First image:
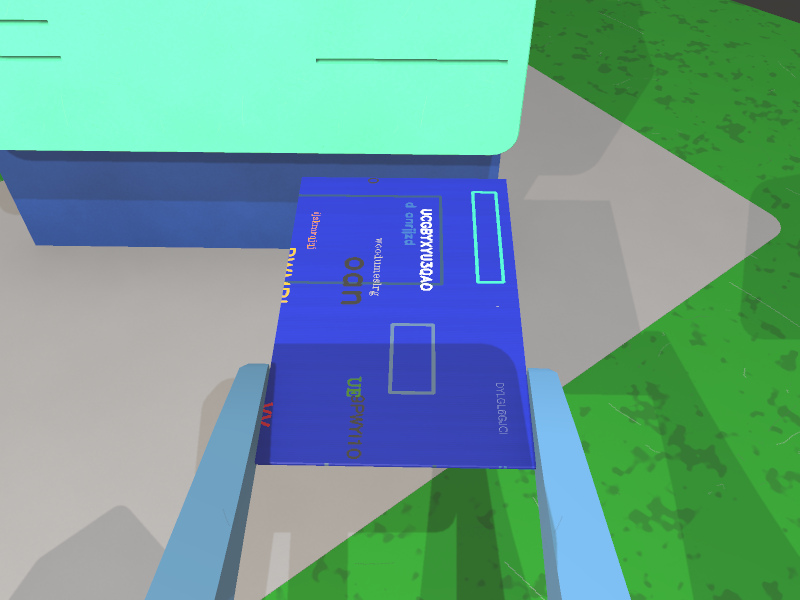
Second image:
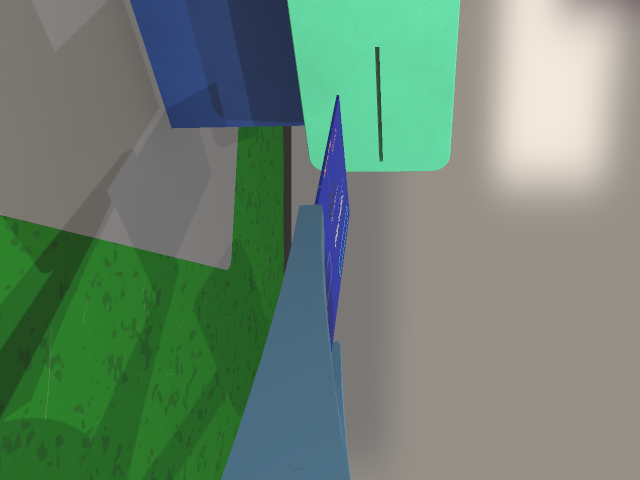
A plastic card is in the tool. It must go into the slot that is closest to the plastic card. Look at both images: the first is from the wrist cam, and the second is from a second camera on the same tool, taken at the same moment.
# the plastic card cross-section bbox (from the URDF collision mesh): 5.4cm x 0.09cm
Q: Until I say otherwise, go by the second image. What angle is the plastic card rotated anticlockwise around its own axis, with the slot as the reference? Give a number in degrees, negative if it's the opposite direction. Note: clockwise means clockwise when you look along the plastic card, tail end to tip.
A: 0
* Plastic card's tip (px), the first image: (403, 178)
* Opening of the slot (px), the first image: (411, 61)
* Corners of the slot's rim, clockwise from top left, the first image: (317, 58), (505, 59), (505, 65), (318, 63)
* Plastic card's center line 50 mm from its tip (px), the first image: (399, 323)
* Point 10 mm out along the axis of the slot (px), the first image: (411, 81)
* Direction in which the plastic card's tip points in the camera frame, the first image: [0.02, -0.74, 0.67]
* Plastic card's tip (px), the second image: (343, 159)
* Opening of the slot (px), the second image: (379, 108)
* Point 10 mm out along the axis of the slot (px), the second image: (378, 121)
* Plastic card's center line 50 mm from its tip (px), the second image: (328, 253)
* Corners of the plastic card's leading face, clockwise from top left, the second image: (336, 98), (339, 98), (349, 210), (347, 210)
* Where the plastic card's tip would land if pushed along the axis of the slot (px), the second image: (352, 106)
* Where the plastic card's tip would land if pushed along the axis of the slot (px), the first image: (406, 96)
